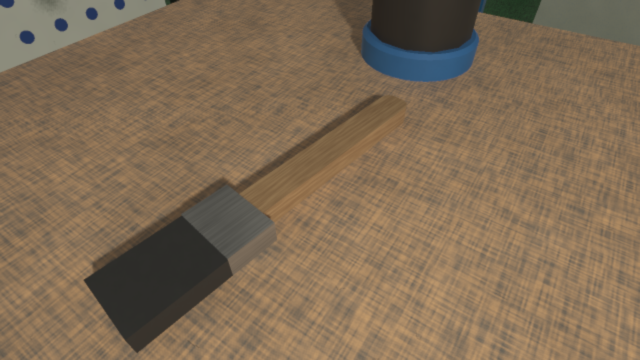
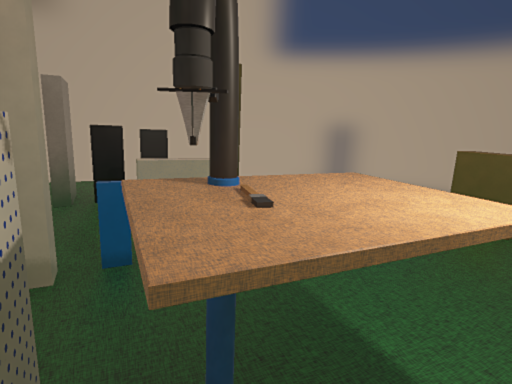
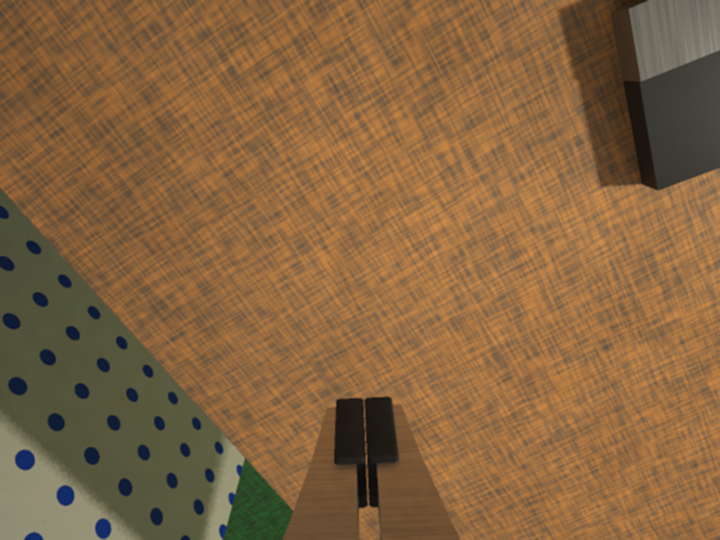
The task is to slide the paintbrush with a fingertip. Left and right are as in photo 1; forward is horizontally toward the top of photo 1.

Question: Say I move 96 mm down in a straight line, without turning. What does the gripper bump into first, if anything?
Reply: Nothing
